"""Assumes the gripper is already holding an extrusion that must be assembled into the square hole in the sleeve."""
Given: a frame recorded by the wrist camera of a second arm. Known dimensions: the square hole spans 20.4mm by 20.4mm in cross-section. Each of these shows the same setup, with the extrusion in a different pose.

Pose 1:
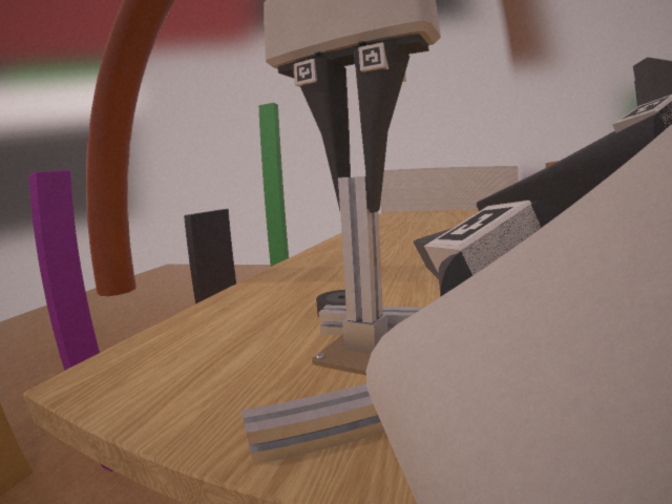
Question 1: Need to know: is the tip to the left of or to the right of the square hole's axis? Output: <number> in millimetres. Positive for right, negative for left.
0

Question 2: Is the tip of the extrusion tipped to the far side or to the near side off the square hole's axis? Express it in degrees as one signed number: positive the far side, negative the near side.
0
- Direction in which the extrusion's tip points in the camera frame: [0.06, 0.98, 0.17]

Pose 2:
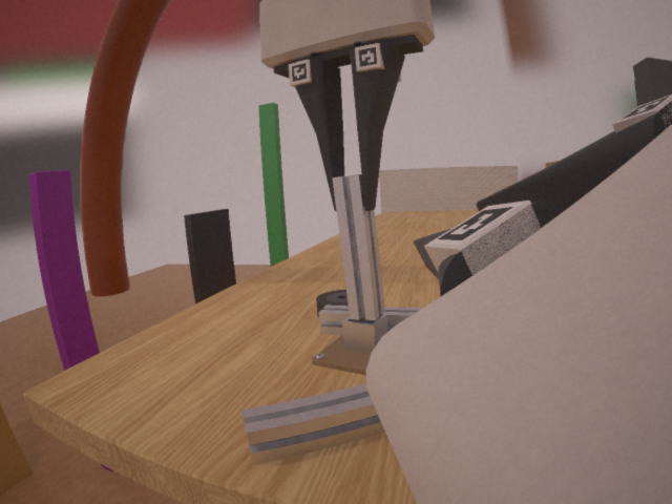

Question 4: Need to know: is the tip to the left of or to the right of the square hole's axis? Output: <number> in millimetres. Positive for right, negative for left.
+2

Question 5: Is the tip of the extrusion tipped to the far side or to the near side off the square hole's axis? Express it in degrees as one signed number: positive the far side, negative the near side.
-2
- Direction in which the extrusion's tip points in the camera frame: [0.13, 0.98, 0.14]

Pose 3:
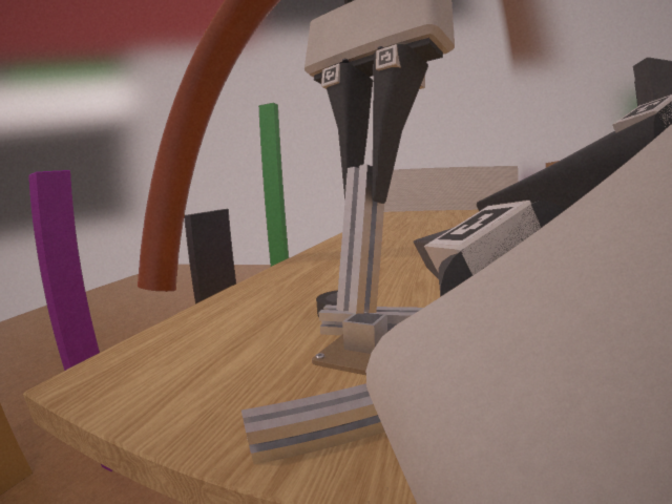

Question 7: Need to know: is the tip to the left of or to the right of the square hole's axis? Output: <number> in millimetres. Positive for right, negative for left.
-6

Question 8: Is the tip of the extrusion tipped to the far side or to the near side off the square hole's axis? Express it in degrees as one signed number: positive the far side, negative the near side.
-13
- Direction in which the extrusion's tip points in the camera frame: [-0.08, 1.00, -0.04]

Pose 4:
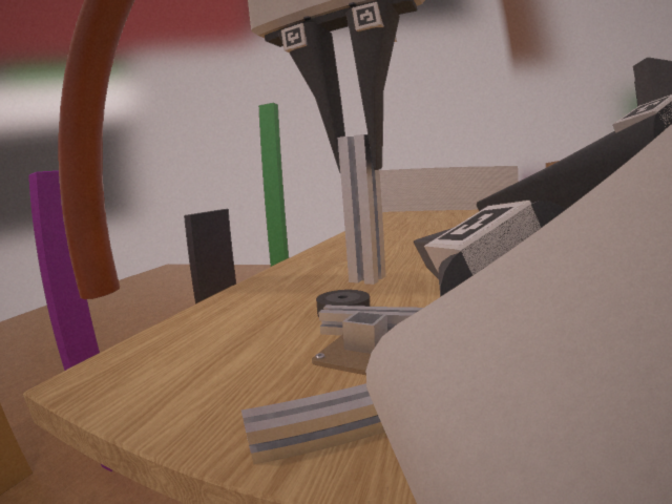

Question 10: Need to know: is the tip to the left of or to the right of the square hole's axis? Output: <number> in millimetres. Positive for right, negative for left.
+3

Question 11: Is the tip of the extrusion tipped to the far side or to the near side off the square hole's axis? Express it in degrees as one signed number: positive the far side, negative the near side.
+2
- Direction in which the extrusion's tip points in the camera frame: [0.08, 0.98, 0.20]

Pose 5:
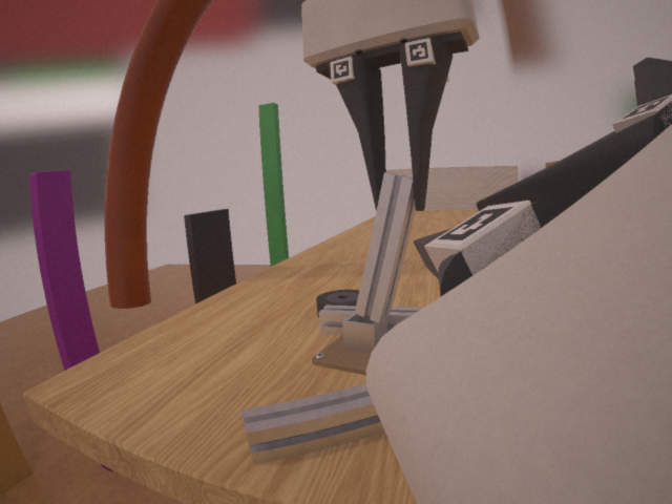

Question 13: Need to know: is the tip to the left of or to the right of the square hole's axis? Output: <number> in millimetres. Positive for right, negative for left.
+6

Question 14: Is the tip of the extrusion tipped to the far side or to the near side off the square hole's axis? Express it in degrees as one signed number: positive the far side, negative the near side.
+6
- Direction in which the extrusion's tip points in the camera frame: [-0.18, 0.94, 0.29]
